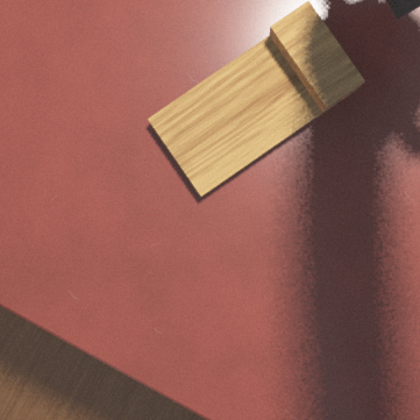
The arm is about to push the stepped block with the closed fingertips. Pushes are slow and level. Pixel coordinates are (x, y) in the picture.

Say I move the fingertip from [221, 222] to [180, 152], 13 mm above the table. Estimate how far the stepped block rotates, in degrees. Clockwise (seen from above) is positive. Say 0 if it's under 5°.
25
